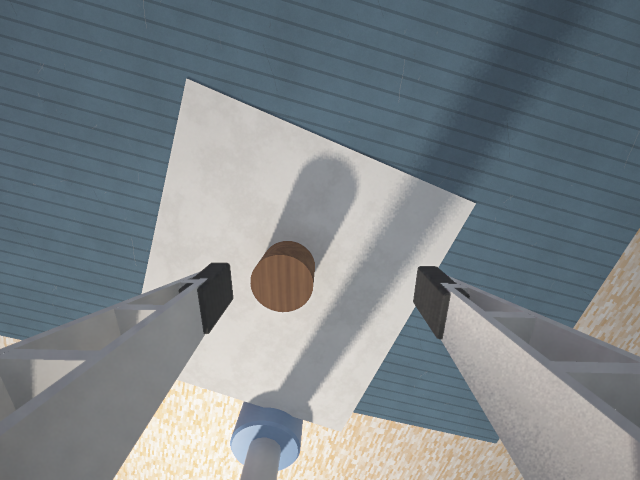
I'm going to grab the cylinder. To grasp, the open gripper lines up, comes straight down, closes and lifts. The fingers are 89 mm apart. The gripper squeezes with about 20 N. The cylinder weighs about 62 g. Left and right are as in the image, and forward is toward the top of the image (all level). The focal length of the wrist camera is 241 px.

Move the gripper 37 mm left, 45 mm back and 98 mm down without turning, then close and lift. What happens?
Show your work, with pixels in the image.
Open fingertips: (236, 277) and (331, 279)
Their height above the table: 30 mm
Way in: clear.
The fingers overlap it by 11 mm from their tips.
Width at the pads: 55 mm
Once gripped, the pads press on it head-on.
Weight: about 62 g
Center of mass: (285, 274), 1 mm horizontally from the middle of where it's gripped
The pads can hold that.
Answer: It's held firmly, and lifts cleanly.

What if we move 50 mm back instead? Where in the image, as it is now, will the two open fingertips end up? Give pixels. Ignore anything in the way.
(241, 364) and (404, 368)

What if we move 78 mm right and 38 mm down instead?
(376, 255) and (517, 257)

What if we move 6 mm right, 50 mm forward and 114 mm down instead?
(280, 172) and (381, 173)

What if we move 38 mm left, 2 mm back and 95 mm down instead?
(229, 234) and (331, 236)

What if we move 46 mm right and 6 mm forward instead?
(327, 271) and (514, 274)

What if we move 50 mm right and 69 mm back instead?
(331, 392) and (489, 396)

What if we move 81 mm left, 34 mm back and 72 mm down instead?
(171, 278) and (279, 280)
